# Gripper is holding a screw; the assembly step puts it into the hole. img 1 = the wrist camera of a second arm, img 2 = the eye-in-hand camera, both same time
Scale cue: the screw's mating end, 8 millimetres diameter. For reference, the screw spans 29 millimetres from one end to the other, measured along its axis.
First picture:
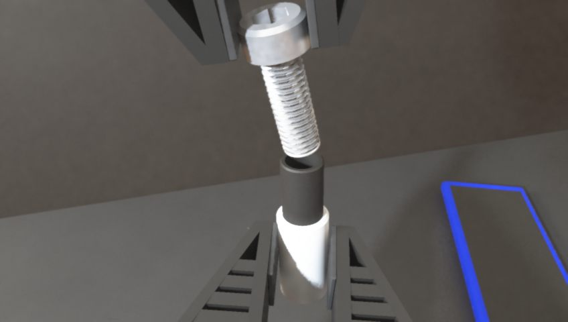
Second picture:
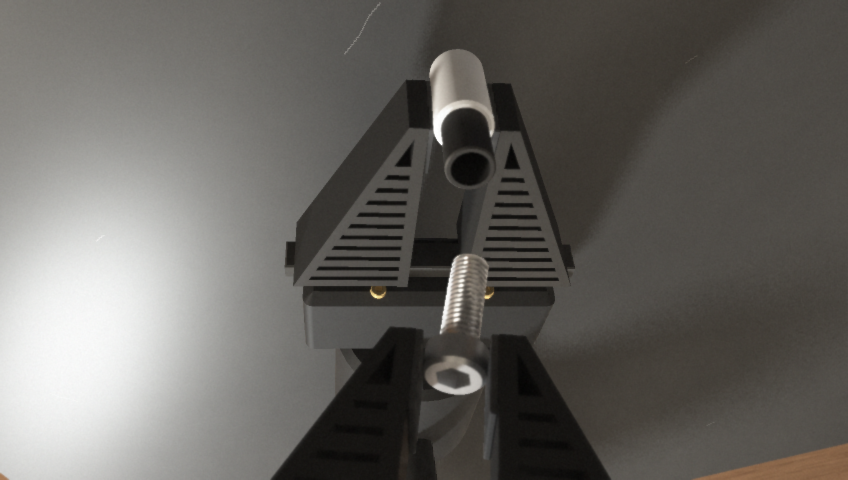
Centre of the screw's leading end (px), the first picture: (302, 146)
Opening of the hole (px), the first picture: (301, 159)
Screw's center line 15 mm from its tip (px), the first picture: (286, 84)
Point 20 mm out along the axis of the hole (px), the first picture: (300, 85)
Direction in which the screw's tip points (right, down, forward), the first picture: [0.22, 0.76, 0.61]
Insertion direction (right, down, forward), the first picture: [0.03, 0.85, 0.53]
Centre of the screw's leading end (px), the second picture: (470, 264)
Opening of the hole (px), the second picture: (470, 169)
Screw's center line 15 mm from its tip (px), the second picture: (462, 320)
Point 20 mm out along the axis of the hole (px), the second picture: (479, 227)
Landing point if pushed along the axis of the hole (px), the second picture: (465, 226)
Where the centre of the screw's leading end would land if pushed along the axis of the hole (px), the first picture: (303, 196)

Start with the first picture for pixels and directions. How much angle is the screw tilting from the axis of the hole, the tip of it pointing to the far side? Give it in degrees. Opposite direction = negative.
+7

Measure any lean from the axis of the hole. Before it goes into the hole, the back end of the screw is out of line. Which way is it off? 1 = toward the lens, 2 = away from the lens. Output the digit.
1

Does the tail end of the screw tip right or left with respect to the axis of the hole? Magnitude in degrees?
10° left

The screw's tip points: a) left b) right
b

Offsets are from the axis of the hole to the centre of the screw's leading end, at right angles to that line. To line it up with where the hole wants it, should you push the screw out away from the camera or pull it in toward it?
Push out

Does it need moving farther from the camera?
Yes.

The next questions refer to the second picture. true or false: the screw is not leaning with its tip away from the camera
true
